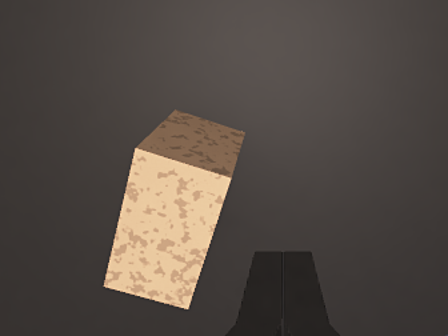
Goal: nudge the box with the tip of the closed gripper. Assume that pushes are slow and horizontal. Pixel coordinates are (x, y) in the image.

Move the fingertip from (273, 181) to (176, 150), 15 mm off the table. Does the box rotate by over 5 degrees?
Yes.

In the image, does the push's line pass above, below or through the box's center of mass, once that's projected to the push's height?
Above it

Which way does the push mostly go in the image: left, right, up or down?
left
